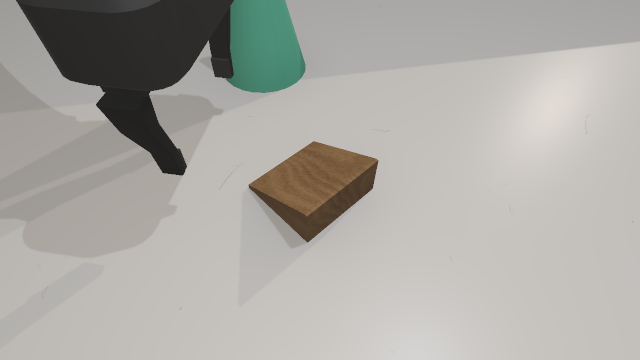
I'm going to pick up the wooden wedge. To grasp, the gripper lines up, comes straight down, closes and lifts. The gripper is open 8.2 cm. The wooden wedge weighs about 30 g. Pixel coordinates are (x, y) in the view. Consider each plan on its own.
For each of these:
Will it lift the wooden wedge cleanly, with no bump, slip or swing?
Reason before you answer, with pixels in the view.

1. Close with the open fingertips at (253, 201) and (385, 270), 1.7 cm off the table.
Way in: clear.
The fingers overlap it by 1.0 cm from their tips.
They only catch its edge, so the first finger pushes it aside.
Answer: No.

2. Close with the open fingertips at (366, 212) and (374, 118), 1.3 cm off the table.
Way in: clear.
The fingers overlap it by 1.5 cm from their tips.
They meet a corner or a slope.
That's too steep for friction to hold.
Answer: No.
